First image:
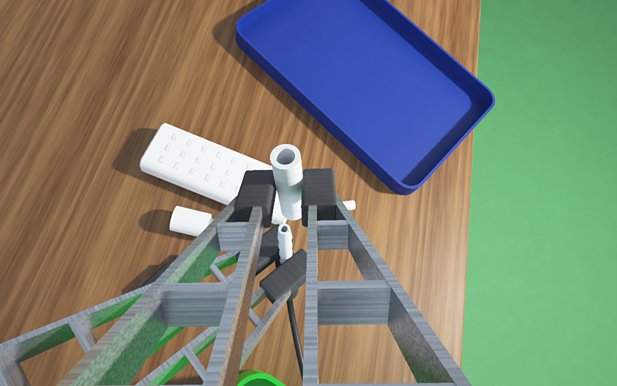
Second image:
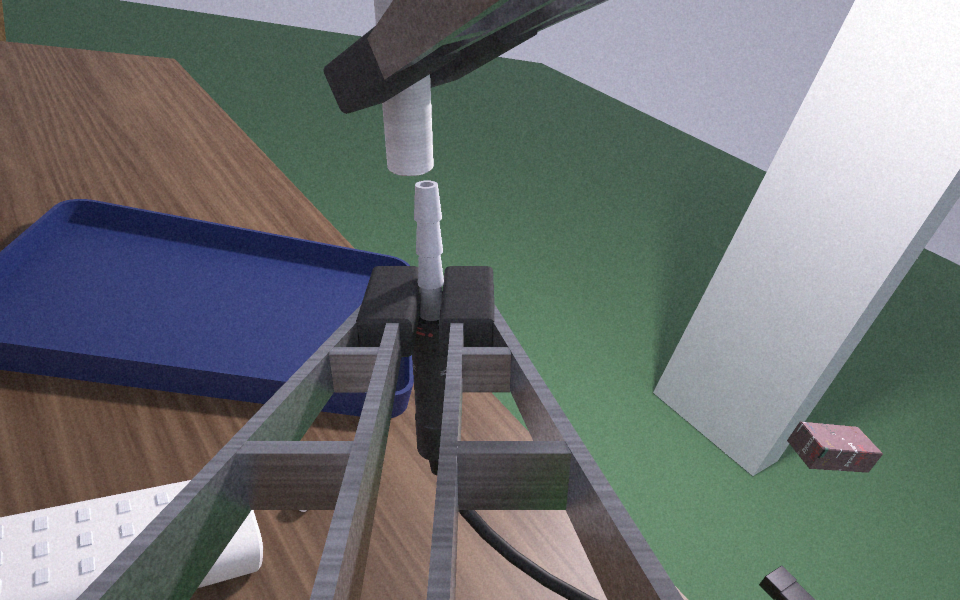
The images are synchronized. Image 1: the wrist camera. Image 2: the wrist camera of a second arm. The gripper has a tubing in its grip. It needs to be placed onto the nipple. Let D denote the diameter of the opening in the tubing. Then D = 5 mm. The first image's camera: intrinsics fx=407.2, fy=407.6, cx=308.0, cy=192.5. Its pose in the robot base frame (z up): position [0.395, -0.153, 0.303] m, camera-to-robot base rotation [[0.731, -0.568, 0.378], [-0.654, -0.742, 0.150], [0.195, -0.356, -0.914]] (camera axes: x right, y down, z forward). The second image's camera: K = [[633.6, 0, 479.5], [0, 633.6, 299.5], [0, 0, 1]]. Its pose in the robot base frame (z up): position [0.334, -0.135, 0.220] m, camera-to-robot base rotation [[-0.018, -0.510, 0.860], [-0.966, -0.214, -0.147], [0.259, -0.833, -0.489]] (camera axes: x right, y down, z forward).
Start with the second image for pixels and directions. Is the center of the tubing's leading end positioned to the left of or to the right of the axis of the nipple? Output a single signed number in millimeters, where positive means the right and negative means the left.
-2

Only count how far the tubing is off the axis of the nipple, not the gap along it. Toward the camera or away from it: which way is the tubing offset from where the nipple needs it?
Away

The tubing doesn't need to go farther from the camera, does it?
No, it doesn't.

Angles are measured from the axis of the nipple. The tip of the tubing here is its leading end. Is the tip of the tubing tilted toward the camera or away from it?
away

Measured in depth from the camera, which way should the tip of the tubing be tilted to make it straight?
Toward the camera
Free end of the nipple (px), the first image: [284, 228]
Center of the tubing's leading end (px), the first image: [293, 209]
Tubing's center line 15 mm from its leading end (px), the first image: [289, 185]
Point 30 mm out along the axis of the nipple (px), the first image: [280, 172]
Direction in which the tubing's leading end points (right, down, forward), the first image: [0.03, 0.49, 0.87]
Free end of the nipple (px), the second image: [426, 184]
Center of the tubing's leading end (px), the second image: [410, 167]
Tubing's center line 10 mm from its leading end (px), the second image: [407, 108]
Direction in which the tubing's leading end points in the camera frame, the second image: [-0.01, 0.82, 0.58]
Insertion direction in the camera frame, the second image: [0.00, 0.86, 0.51]
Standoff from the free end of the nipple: 1 mm
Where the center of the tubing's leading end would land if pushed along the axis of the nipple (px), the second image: [410, 171]
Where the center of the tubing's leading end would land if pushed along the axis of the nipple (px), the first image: [293, 210]

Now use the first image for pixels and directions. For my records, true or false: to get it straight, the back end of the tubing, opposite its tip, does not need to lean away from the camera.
False
